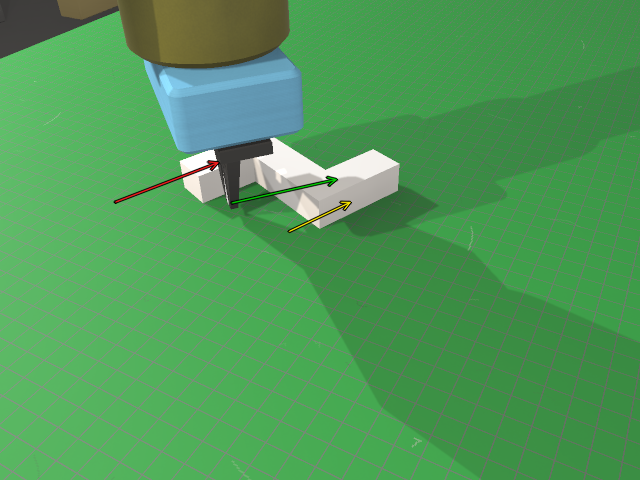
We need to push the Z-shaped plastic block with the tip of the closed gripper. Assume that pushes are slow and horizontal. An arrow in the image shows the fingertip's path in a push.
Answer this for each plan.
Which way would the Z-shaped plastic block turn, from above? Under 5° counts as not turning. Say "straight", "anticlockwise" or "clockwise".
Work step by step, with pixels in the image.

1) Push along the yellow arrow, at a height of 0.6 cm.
Center of mass: (289, 175)
Path: (289, 231) to (349, 202)
Looking along the push, its line passes 3.8 cm right of the center of mass.
Pushing on the right turns it counterclockwise.
Answer: anticlockwise
